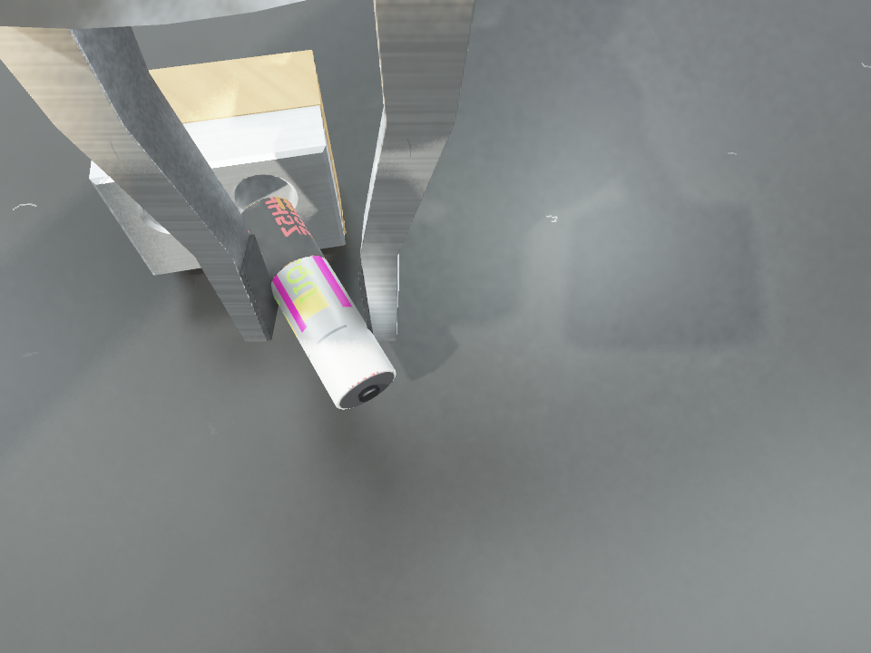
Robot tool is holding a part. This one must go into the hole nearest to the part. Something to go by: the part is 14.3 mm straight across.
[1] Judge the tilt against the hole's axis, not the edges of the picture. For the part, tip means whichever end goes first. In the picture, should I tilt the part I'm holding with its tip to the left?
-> No
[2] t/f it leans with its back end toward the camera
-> false
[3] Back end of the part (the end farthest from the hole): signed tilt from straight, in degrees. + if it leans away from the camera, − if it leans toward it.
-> 3.5°
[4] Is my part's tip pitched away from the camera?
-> No.
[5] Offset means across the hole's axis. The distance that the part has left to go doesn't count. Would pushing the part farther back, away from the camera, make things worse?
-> No
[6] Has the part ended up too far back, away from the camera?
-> No
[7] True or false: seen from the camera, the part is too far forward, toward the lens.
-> True
